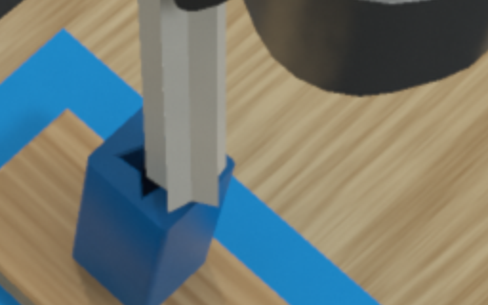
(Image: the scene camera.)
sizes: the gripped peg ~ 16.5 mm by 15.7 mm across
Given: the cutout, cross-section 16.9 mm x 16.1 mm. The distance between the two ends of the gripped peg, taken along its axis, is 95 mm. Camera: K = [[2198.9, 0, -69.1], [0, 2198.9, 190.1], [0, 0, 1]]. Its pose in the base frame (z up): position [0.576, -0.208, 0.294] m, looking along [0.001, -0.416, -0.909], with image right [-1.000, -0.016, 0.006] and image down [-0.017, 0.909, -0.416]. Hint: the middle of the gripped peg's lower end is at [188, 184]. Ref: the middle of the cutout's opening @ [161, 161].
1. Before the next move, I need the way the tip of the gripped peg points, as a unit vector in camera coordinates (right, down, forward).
[0.11, 0.56, 0.82]
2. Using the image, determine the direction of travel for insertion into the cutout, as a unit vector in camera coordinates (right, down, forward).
[-0.01, 0.42, 0.91]
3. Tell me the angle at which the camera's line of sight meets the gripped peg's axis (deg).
34°
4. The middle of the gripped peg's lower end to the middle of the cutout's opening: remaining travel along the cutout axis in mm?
1.4 mm
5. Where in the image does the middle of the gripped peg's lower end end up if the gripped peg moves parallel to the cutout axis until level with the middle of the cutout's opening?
[187, 186]
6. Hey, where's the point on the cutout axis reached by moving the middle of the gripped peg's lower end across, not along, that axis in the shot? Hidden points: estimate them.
[161, 159]
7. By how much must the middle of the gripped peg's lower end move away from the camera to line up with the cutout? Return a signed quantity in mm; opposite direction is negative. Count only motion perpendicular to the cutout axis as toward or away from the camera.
4.1
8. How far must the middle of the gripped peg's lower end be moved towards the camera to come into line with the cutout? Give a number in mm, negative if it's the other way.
-4.1
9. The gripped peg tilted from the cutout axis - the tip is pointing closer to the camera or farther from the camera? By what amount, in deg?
Closer, 8°
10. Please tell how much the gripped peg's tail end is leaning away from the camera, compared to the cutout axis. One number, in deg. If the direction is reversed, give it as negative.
8
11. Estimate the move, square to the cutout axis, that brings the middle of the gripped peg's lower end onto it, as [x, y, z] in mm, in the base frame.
[5.3, -5.6, 0.0]
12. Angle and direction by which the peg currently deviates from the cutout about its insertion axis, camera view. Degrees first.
4° clockwise
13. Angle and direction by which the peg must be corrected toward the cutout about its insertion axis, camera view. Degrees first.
4° counterclockwise
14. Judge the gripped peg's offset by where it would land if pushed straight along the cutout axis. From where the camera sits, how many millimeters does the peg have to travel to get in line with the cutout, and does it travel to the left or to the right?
6.5 mm, to the left
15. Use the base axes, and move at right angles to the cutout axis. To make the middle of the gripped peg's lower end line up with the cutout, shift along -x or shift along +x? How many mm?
+x, 5.3 mm
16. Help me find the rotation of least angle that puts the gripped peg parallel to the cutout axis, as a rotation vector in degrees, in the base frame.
[-10, -7, 0]
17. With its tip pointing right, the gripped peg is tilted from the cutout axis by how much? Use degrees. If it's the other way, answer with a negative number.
9
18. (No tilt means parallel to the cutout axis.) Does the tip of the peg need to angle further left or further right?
Further left
